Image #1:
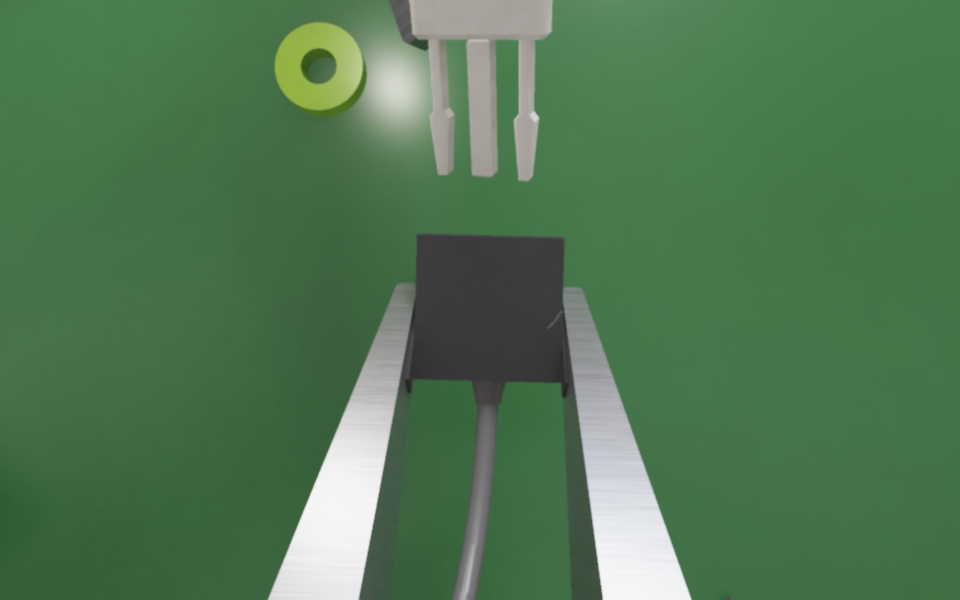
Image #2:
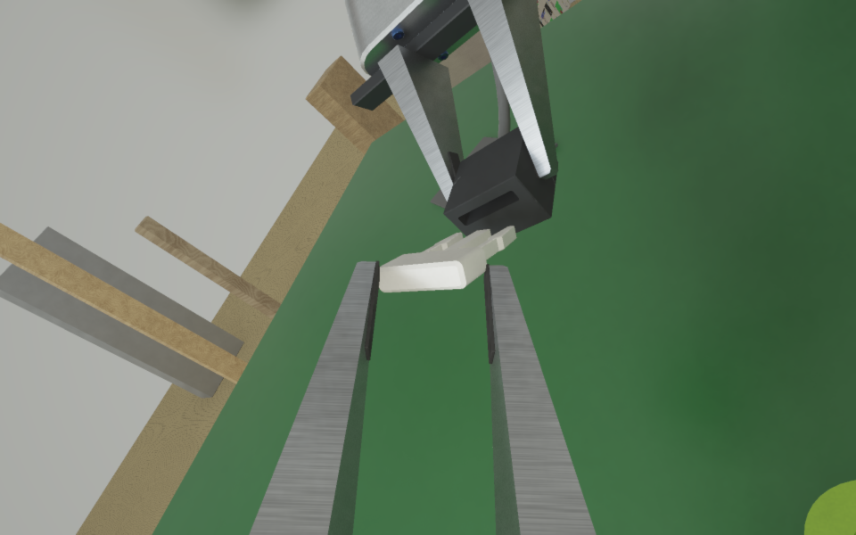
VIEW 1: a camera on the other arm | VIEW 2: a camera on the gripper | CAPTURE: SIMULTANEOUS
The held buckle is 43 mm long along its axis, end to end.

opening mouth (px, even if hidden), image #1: [492, 238]
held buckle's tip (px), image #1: [484, 174]
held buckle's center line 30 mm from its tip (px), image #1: [480, 29]
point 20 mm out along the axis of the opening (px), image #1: [494, 151]
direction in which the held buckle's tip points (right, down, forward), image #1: [0.03, 0.85, 0.52]
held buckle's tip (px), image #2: [485, 235]
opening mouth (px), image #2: [487, 209]
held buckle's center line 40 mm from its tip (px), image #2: [422, 275]
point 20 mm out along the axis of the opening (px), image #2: [477, 249]
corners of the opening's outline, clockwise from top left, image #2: [457, 217], [511, 189], [520, 199], [465, 226]
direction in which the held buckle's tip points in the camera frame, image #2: [0.51, -0.33, 0.80]
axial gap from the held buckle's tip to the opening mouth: 14.6 mm
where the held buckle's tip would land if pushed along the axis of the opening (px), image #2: [492, 206]
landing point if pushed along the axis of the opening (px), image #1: [483, 238]
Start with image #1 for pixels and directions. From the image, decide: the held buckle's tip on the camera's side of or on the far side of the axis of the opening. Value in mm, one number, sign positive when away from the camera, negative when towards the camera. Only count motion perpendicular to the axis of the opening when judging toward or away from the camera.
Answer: 0.1
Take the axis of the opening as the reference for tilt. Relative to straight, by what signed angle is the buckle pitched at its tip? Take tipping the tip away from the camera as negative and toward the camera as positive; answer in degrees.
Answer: -31°
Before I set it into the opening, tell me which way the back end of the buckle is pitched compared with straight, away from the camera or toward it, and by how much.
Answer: Toward the camera by 31°
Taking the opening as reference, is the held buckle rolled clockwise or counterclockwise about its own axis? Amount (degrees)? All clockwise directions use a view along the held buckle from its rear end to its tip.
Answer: clockwise, 17 degrees
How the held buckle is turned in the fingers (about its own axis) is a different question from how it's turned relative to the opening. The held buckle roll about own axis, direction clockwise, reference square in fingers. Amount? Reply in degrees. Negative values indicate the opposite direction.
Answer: -17
